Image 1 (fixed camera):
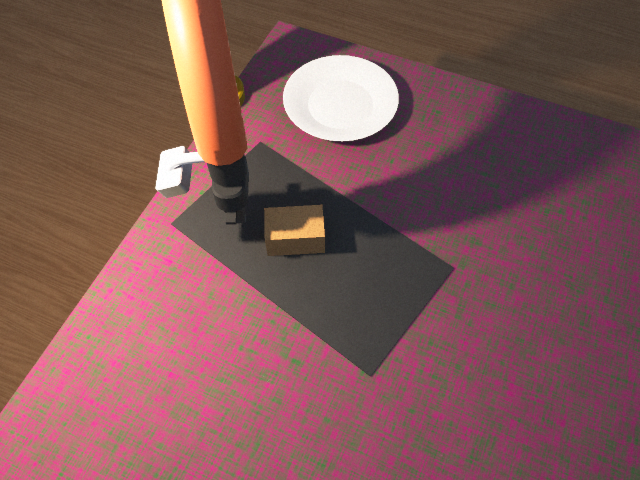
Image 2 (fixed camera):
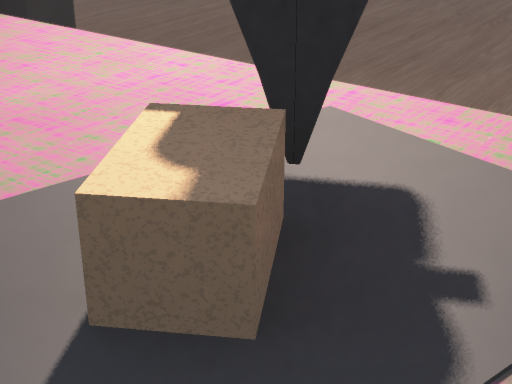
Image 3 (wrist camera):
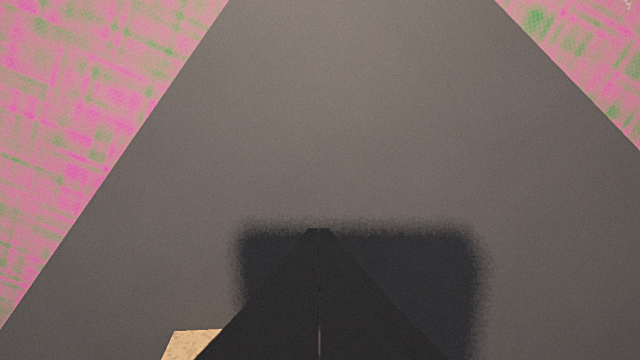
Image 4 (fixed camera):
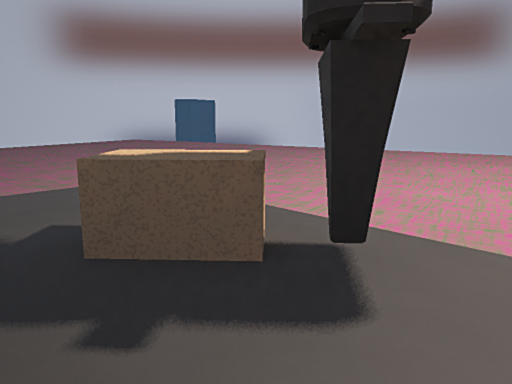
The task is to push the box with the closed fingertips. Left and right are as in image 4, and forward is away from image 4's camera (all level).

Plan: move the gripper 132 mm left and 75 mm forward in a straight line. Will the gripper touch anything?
Yes
